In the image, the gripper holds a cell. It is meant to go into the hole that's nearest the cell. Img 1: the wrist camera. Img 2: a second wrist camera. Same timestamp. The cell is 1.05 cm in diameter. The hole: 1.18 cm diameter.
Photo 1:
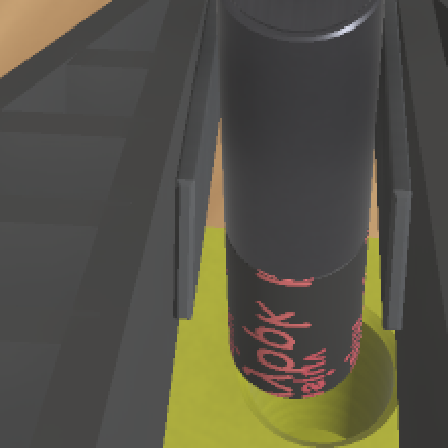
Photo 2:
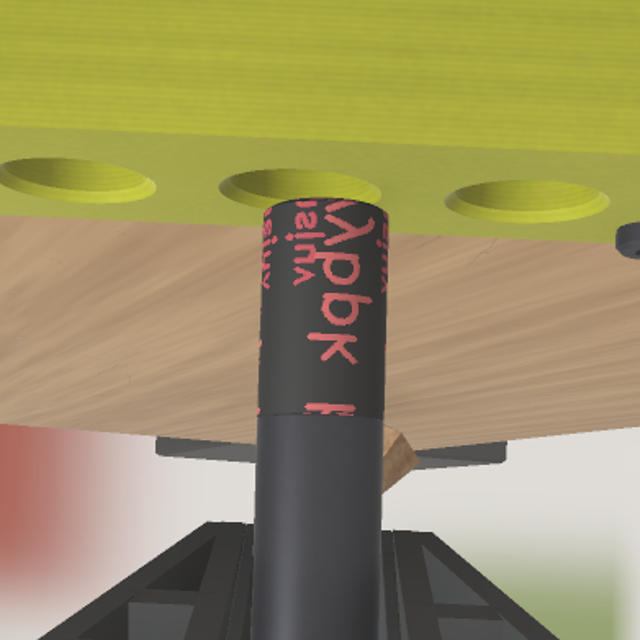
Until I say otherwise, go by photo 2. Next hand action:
Move the cell 2.2 mm left and 1.6 mm closer to the camera. Then slide it straight in.
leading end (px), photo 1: (294,340)
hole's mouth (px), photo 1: (321,368)
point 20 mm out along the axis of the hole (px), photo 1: (332,228)
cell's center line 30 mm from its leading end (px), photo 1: (298,111)
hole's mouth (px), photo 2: (300,192)
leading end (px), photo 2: (326,212)
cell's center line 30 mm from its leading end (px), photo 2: (316,572)
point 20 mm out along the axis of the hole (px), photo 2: (288,434)
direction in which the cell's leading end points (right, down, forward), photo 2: [0.03, -1.00, 0.07]
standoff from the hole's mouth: 1.1 mm
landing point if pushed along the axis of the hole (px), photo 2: (327,198)
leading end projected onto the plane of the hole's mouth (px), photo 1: (294,347)
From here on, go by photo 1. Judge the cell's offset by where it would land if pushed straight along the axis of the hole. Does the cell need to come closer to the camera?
Yes.
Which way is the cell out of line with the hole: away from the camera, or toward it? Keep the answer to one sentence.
It is out of line away from the camera.
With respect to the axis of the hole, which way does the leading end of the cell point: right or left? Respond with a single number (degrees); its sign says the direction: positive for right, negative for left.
1
